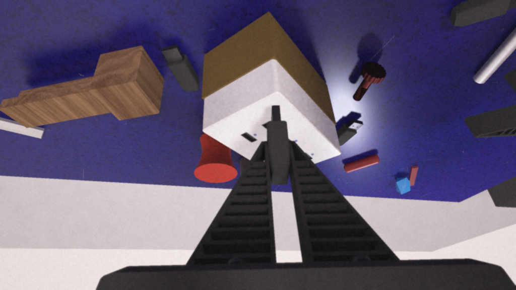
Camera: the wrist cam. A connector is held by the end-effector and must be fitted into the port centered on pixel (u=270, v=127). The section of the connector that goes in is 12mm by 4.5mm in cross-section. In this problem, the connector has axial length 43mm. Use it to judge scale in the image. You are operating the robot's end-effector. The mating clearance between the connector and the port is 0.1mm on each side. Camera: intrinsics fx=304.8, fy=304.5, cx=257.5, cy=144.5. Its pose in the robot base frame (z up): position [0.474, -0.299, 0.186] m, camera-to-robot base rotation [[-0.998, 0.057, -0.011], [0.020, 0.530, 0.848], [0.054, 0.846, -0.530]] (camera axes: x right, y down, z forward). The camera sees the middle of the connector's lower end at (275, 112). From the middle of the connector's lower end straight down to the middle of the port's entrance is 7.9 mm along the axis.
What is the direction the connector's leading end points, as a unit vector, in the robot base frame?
[-0.03, 0.09, -1.00]

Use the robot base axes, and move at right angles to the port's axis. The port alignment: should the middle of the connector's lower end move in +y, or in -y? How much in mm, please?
26 mm +y

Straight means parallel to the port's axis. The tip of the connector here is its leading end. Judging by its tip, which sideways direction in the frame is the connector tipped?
Right

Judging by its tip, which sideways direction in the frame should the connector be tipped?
Left

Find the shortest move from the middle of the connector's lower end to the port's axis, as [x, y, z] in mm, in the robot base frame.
[1.9, 25.9, 0.0]

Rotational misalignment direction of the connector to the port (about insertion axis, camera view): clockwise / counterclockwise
clockwise

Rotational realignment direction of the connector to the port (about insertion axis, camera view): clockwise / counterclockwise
counterclockwise

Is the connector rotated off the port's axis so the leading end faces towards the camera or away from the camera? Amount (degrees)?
5° away

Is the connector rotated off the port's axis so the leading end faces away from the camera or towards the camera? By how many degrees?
5° away

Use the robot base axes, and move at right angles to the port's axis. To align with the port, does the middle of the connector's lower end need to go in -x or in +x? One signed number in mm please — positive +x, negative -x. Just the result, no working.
+2

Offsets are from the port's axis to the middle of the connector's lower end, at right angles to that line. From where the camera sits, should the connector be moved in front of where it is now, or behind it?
behind
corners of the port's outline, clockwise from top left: (261, 125), (267, 122), (278, 130), (272, 133)
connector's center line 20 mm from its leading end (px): (277, 140)
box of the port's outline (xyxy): [261, 122, 278, 133]
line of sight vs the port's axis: 55°
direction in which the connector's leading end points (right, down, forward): [-0.02, -0.80, 0.60]
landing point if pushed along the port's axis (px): (274, 101)
